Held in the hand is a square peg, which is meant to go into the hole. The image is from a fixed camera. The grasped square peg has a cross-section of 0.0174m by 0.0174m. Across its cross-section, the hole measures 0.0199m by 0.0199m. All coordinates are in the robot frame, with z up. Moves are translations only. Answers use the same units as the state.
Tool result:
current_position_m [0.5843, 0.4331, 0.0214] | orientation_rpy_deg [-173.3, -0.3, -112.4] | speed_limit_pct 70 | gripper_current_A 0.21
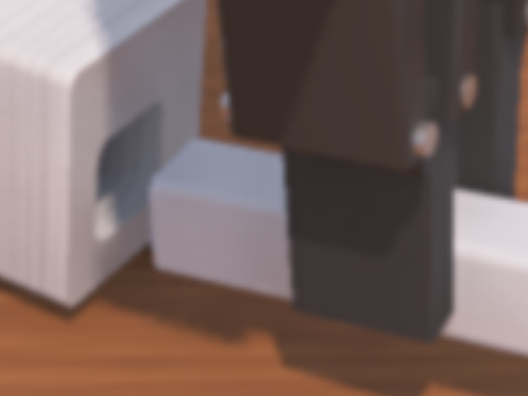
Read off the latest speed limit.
70%
